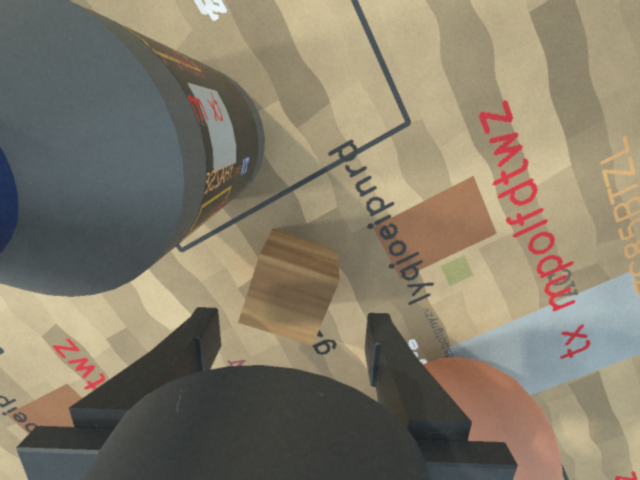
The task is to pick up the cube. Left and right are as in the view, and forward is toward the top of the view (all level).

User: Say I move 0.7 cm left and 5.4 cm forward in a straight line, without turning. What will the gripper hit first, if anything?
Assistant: The bottle
